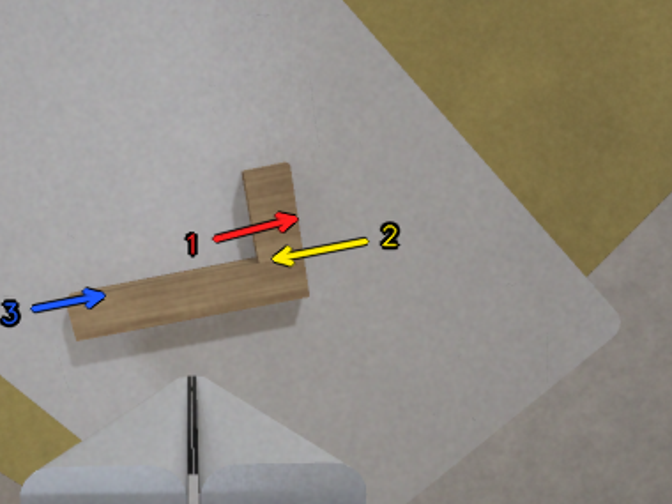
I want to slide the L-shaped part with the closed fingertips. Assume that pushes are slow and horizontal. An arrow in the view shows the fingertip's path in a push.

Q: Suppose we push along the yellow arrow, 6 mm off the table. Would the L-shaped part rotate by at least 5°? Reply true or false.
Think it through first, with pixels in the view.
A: The push goes from (365, 241) to (275, 258).
In the view, it goes mostly left.
The center of mass is at (209, 273).
The push's line passes through the center of mass.
Pushing left, through the center of mass, slides it with almost no turn.
Answer: false
